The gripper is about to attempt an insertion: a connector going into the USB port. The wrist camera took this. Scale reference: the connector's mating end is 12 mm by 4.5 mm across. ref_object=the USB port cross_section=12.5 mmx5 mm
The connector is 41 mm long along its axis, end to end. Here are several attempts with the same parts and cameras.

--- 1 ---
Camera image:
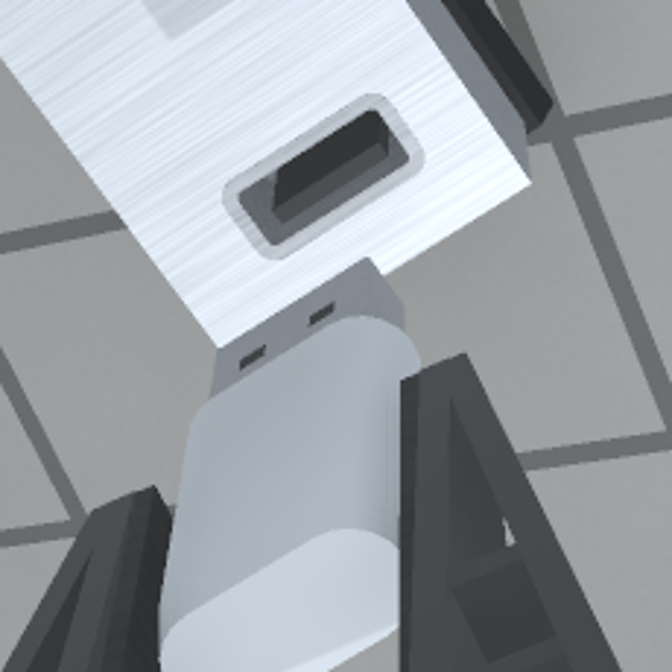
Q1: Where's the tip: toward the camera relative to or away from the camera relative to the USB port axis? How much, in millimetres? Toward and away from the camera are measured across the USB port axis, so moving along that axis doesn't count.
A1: 0 mm
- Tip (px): (310, 329)
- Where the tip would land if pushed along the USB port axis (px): (323, 177)
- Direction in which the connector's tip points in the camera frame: [0.02, -0.38, 0.93]

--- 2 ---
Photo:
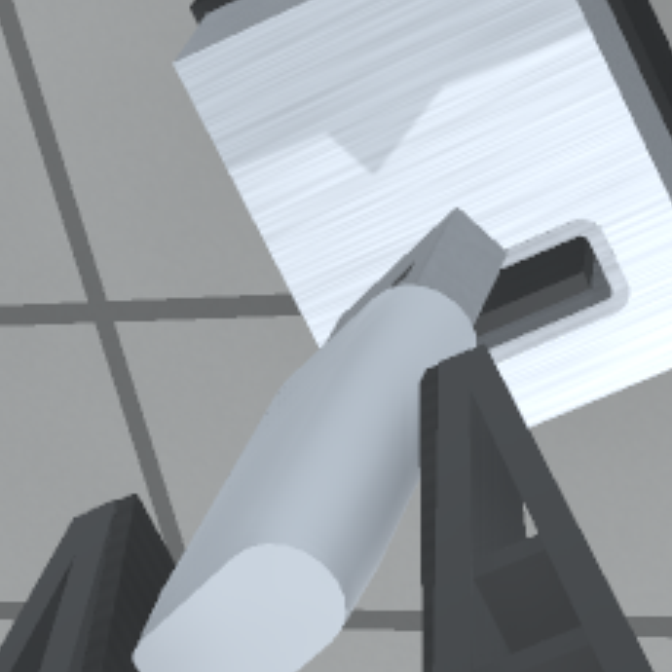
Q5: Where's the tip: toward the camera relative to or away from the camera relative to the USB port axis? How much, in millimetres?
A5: 5 mm toward
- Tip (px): (423, 285)
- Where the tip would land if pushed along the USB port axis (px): (444, 210)
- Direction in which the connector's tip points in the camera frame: [0.26, -0.47, 0.85]

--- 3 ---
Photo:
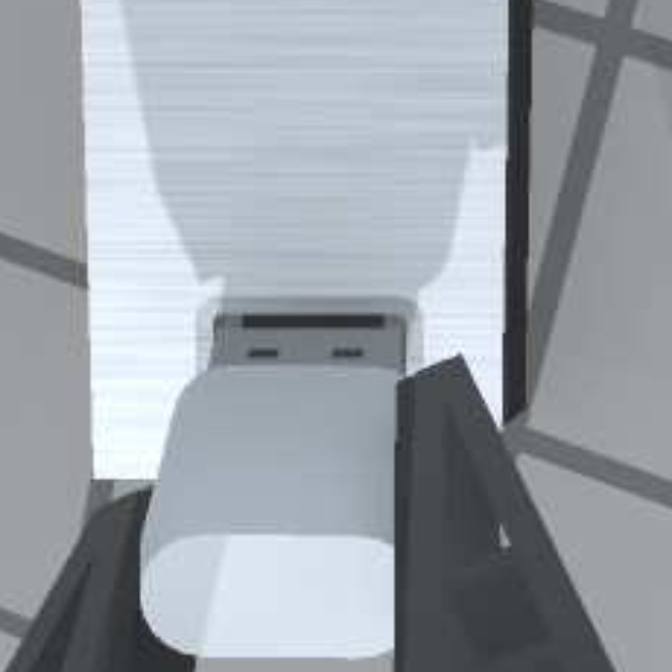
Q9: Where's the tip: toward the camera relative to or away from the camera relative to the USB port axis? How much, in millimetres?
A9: 0 mm
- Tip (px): (308, 360)
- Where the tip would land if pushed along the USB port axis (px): (309, 354)
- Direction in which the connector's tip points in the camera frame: [0.02, -0.29, 0.96]

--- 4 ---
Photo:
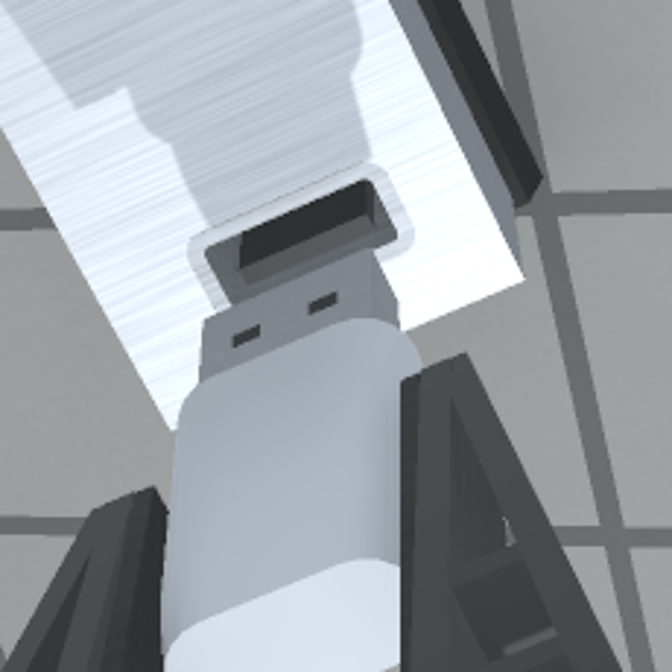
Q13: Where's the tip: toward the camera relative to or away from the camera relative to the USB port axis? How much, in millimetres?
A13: 0 mm
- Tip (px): (300, 310)
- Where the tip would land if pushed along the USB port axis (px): (301, 244)
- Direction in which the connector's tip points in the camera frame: [-0.01, -0.43, 0.90]

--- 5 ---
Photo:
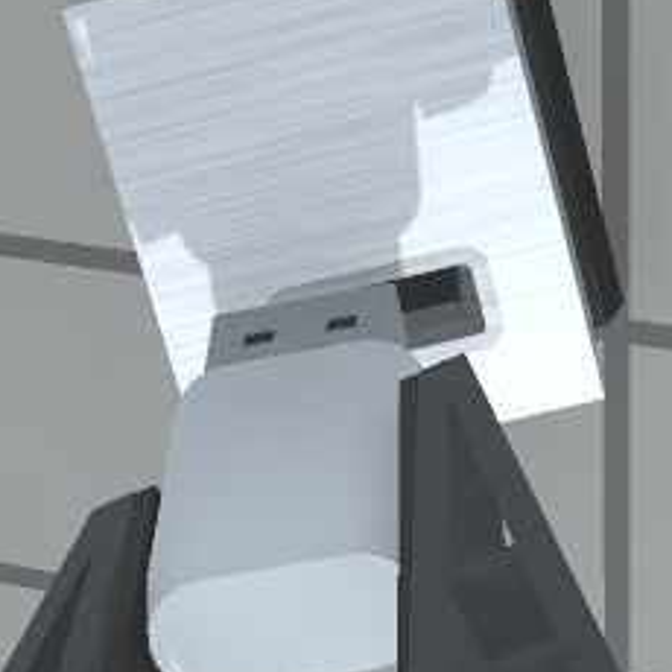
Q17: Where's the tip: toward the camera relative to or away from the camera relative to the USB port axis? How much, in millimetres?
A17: 0 mm
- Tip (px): (310, 329)
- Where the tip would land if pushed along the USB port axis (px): (311, 320)
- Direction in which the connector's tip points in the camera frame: [0.02, -0.38, 0.93]

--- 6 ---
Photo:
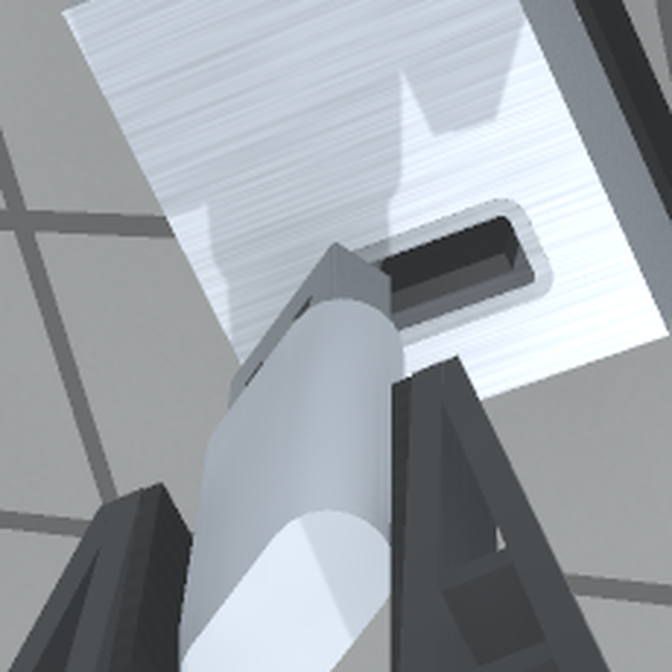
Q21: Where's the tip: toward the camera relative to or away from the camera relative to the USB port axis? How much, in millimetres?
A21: 6 mm away
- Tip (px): (310, 329)
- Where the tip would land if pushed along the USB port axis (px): (312, 322)
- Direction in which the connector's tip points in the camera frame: [0.02, -0.38, 0.93]

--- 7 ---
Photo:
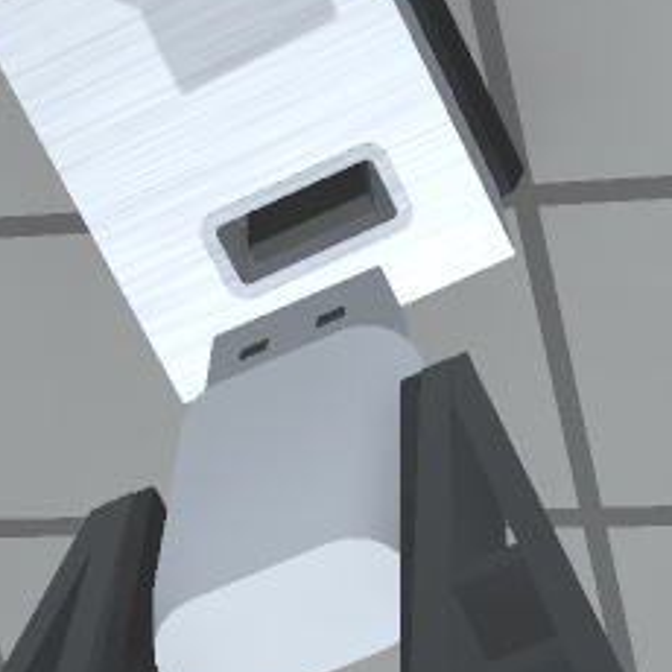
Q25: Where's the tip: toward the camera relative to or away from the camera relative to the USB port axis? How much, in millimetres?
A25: 1 mm toward
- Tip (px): (310, 329)
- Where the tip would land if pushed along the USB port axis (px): (299, 203)
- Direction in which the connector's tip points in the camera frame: [0.02, -0.38, 0.93]

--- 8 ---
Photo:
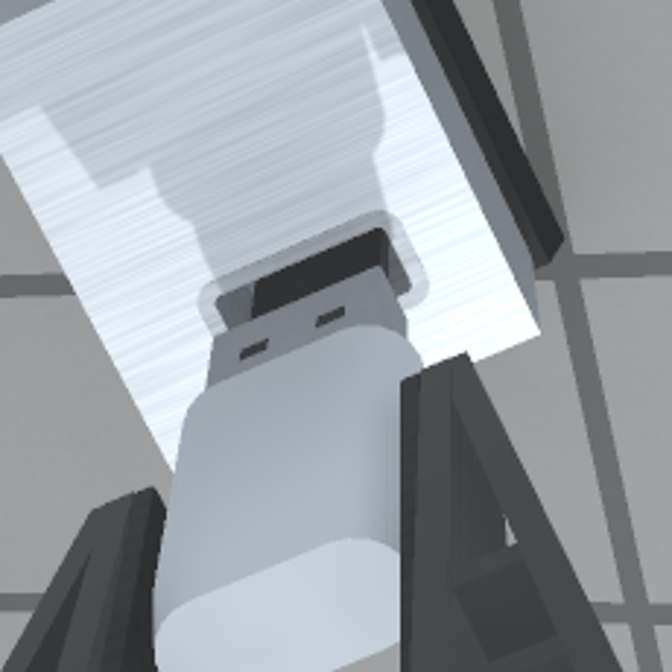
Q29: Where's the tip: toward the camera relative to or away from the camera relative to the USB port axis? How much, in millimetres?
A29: 0 mm
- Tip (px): (310, 329)
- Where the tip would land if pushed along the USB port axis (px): (313, 294)
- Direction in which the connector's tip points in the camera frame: [0.02, -0.38, 0.93]
